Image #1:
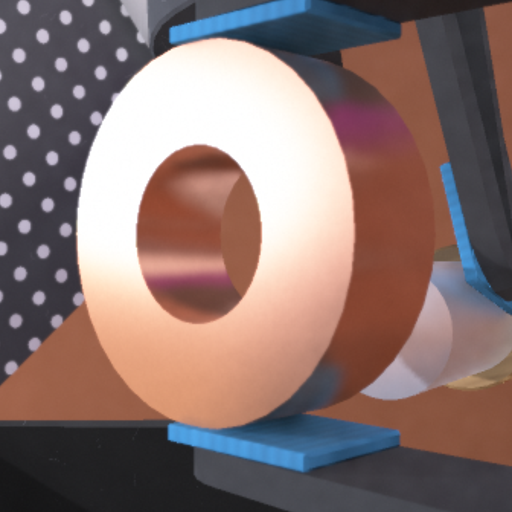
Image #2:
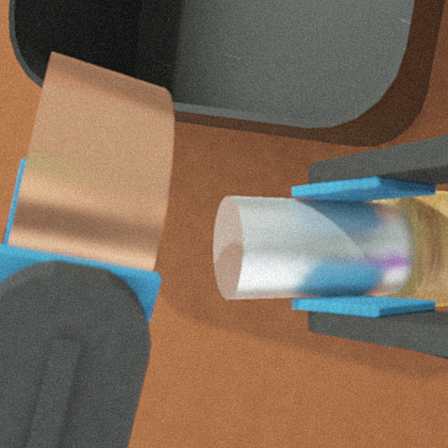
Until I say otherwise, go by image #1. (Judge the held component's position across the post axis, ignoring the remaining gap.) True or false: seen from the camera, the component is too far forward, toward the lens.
False

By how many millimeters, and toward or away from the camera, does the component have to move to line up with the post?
6.1 mm toward the camera.

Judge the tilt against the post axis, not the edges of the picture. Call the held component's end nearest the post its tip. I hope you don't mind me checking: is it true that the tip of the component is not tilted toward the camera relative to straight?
No

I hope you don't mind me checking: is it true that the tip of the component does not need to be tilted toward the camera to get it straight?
Yes

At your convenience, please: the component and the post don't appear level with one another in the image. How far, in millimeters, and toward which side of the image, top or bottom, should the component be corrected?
Toward the bottom, 15.9 mm

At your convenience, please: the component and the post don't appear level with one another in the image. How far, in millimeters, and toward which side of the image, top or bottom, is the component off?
Toward the top, 15.9 mm

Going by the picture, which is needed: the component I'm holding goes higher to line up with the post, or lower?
lower
